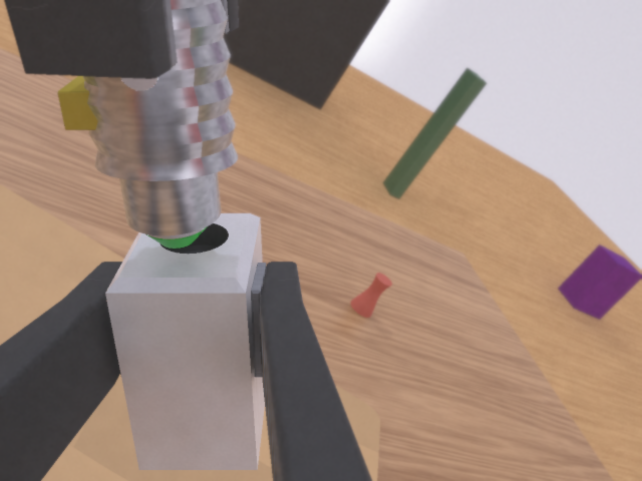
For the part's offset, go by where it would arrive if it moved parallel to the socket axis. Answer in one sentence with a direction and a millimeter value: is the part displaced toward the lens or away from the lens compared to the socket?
It is displaced 7.5 mm toward the lens.
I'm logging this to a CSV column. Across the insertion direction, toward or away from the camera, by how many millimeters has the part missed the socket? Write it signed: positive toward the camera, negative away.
7.5
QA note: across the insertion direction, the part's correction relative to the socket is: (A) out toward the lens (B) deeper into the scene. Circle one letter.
B
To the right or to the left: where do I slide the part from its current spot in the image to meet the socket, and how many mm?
To the right, 3.6 mm
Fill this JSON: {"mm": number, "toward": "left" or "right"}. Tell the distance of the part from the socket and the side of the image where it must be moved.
{"mm": 3.6, "toward": "right"}
